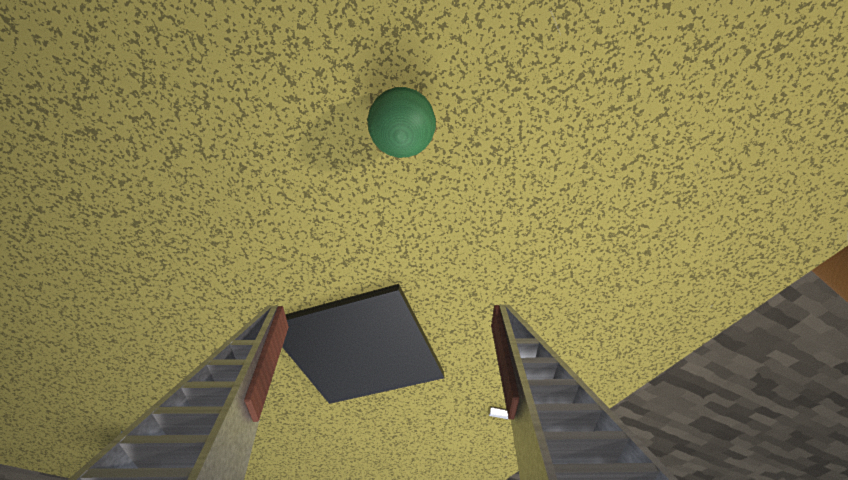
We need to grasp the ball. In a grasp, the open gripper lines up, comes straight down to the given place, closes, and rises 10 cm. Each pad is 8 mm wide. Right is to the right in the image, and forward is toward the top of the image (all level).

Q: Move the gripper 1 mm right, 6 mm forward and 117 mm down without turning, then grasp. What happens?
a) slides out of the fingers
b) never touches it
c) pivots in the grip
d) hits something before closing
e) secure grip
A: a
